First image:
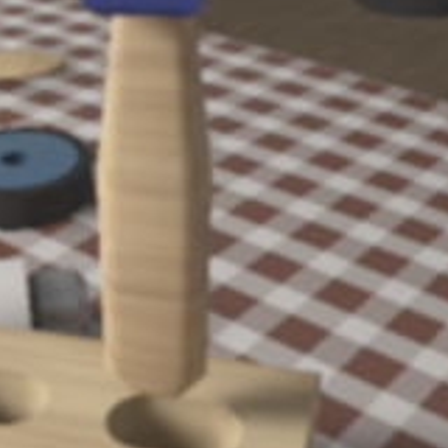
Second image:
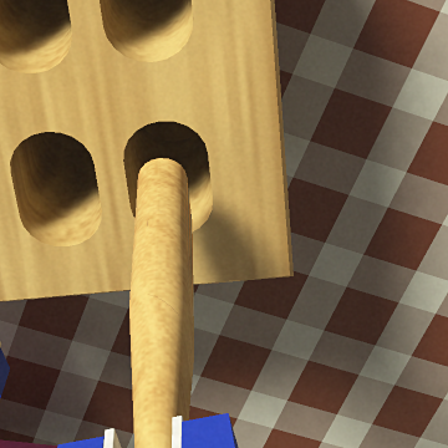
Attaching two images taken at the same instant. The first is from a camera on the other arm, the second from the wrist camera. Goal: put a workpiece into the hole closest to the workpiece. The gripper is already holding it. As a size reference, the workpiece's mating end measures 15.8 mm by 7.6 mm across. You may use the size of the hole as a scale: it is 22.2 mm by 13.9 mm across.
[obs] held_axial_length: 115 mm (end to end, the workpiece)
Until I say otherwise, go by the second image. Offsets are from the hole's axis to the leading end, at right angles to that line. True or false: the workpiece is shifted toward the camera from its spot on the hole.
True
